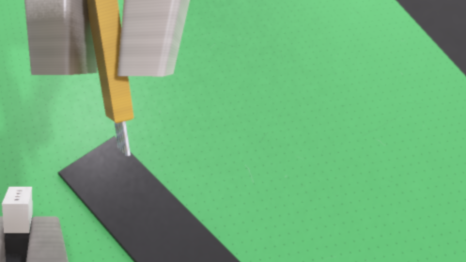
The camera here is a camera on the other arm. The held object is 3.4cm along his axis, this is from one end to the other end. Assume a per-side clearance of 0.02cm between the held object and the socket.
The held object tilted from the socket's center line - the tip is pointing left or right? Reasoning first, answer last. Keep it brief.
Tip at (124, 151)
20 mm back along its center line: (107, 46)
If it were straight, that would be at (133, 43)
The difference has a component of 25.5 px left
At about 5.39 px/mm, that's 25.5 / 5.39 = 4.7 mm
Its back end leans asin(4.7 / 20) = 14° that way, so its tip points right
Final answer: right
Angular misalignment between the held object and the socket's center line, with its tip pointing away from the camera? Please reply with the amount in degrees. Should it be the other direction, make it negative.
2
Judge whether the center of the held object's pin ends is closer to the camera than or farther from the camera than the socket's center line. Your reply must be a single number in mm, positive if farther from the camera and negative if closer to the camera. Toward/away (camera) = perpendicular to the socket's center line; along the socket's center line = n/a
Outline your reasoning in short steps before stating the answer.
Tip at (124, 151), socket at (18, 194)
Gap along the axis ≈ 13.9 mm
Pushed straight in, it lands at (118, 212)
Its miss has a component of 16.5 px closer to the camera
Scale that way ≈ 1.36 px/mm
Offset = 16.5 / 1.36 = 12.1 mm
Final answer: -12.1
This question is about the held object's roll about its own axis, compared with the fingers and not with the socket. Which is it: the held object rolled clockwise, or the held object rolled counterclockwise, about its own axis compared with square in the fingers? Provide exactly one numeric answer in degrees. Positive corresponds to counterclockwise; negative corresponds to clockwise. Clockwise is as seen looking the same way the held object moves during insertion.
24
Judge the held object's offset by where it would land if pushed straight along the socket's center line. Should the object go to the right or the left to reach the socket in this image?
The left
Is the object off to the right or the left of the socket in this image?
The right
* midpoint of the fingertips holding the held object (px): (105, 74)
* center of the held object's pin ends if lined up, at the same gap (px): (15, 141)
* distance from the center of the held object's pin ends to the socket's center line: 27.5 mm
